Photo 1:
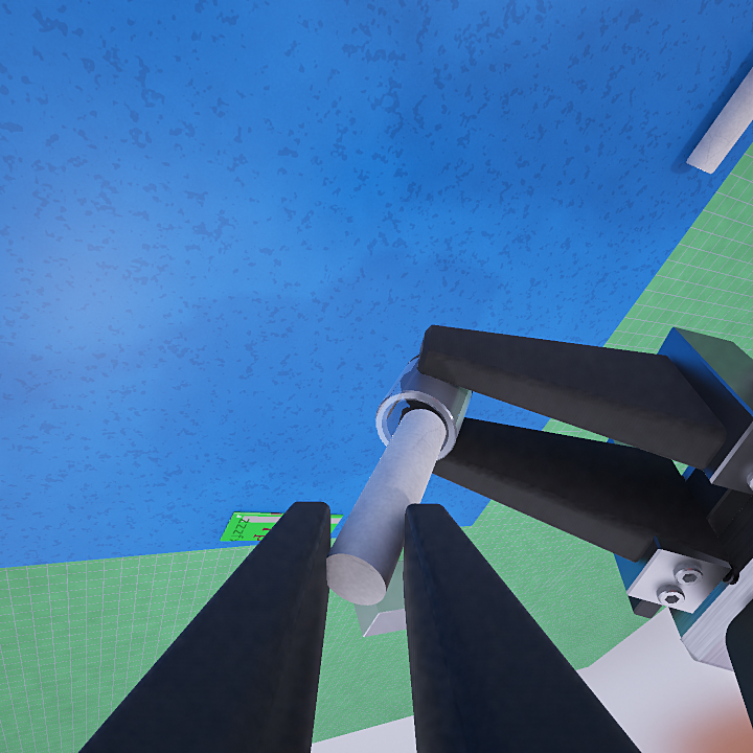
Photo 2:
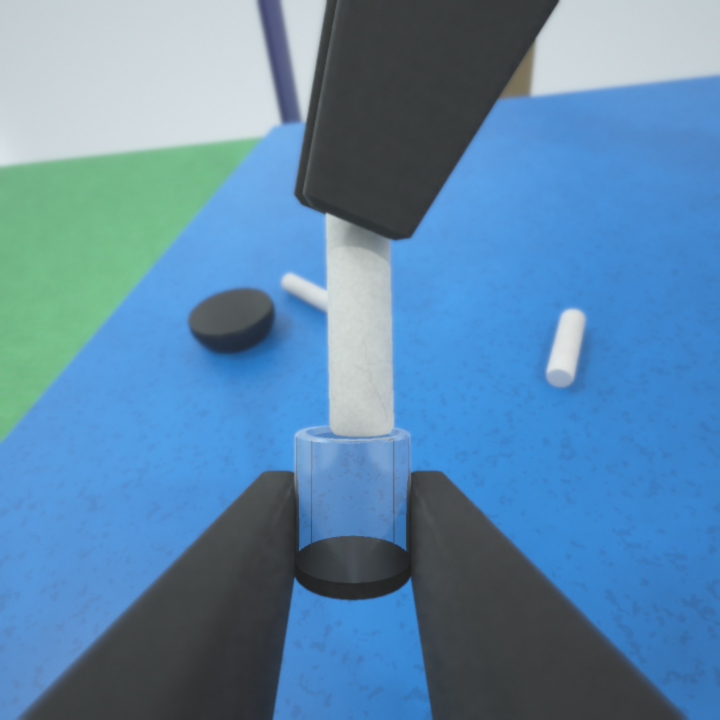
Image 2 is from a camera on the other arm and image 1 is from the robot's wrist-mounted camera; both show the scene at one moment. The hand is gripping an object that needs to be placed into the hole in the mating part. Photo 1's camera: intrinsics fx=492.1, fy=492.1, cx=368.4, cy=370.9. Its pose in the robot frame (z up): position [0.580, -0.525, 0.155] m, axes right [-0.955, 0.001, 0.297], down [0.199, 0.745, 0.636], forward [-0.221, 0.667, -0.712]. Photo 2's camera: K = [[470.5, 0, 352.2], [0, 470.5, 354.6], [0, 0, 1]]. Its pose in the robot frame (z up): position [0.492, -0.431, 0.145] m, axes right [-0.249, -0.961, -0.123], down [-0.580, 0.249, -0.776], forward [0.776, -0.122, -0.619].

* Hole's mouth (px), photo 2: (352, 431)

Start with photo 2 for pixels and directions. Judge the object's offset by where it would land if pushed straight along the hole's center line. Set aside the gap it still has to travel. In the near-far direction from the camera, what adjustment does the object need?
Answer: Move it farther from the camera.

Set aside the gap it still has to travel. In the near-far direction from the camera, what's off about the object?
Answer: It's too near the camera.
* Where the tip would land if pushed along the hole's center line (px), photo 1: (424, 426)
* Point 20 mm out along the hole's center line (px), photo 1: (388, 480)
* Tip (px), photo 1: (423, 427)
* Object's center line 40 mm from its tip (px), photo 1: (364, 556)

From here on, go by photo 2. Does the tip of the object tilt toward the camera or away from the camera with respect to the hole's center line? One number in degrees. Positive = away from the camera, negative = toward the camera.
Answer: 0

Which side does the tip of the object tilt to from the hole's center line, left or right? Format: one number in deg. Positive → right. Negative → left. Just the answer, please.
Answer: 1
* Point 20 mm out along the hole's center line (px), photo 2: (352, 315)

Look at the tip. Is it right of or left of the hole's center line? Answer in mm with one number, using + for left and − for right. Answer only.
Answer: -1.6

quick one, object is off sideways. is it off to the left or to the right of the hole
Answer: to the right
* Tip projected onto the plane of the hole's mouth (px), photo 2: (362, 433)
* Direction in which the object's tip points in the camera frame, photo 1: [0.34, -0.44, 0.83]
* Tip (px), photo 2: (362, 431)
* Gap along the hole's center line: 0.2 mm
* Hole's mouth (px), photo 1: (414, 428)
